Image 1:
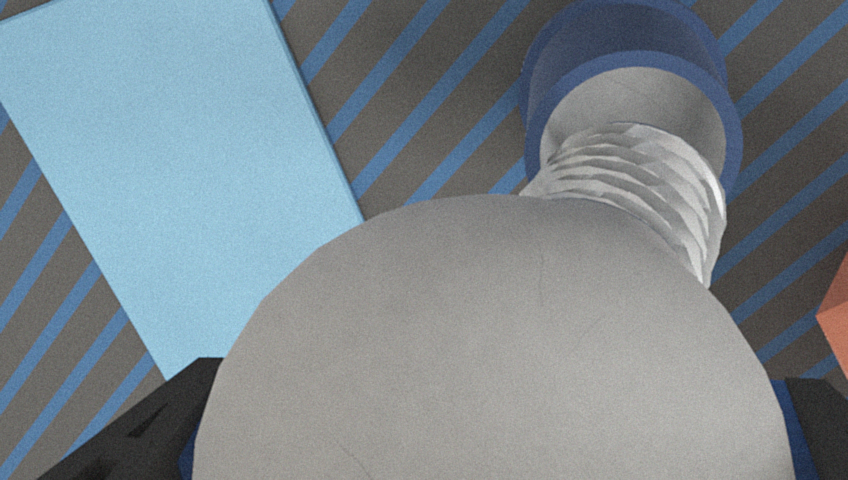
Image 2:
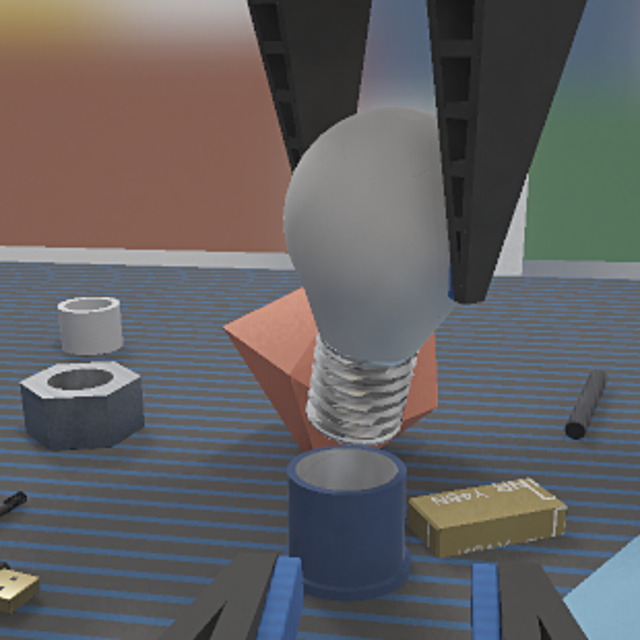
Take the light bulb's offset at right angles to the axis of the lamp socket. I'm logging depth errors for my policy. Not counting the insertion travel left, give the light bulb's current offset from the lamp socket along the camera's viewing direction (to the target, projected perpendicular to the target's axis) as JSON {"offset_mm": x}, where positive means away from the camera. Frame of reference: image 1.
{"offset_mm": 1.1}

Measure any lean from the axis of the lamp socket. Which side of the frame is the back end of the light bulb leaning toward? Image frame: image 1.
Left

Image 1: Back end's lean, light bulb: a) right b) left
b

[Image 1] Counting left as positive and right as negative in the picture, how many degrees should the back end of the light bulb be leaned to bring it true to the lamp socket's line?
-16°

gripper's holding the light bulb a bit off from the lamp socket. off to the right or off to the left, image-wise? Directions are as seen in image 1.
to the left

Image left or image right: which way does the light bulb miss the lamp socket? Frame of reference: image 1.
Image left

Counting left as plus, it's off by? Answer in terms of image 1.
1.4 mm
